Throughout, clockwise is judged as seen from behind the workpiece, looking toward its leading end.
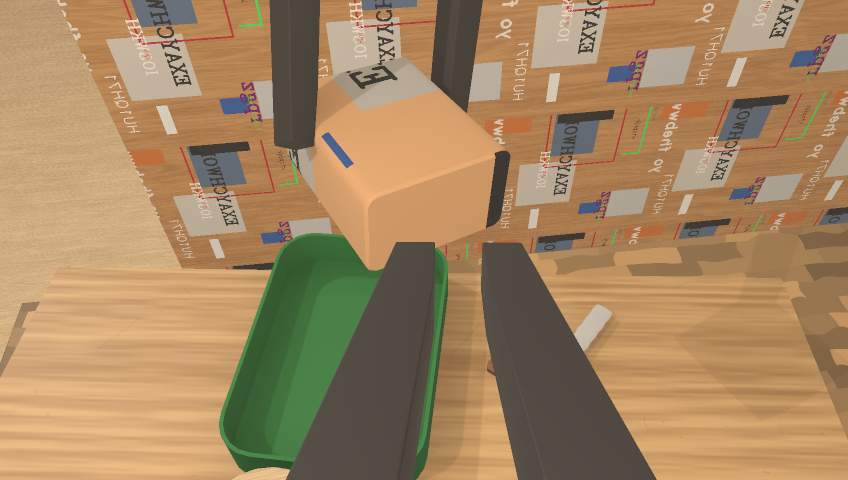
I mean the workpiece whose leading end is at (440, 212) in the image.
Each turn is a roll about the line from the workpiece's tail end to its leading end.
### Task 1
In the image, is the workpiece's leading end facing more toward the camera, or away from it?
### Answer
toward
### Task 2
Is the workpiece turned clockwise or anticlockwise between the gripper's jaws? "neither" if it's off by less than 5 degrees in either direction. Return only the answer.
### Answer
clockwise
